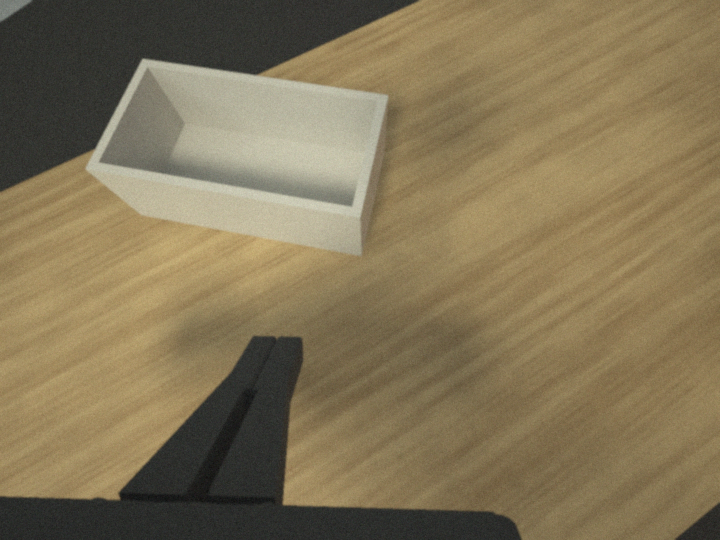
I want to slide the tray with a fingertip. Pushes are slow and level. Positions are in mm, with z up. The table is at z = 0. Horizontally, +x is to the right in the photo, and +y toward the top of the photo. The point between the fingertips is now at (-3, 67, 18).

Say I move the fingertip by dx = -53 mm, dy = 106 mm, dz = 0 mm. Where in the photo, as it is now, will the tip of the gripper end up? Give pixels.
(187, 134)

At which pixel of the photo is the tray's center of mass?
(257, 165)

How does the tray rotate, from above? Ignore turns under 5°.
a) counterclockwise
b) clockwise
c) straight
b
